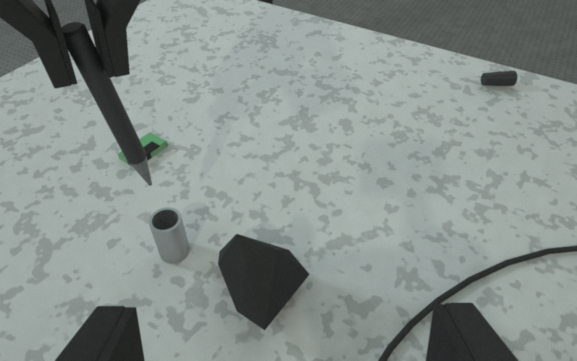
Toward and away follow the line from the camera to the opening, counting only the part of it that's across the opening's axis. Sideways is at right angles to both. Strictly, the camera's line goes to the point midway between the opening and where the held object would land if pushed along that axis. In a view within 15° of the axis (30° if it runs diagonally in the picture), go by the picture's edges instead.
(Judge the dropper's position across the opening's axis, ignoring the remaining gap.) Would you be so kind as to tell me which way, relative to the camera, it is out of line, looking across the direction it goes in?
Away from the camera

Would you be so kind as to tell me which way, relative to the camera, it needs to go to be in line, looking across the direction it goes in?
Toward the camera

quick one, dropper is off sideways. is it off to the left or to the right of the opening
to the left

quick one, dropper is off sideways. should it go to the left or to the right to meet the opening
to the right

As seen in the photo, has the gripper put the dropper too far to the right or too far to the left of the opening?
It has put it too far to the left.

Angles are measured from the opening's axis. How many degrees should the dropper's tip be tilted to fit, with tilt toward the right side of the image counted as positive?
-6°
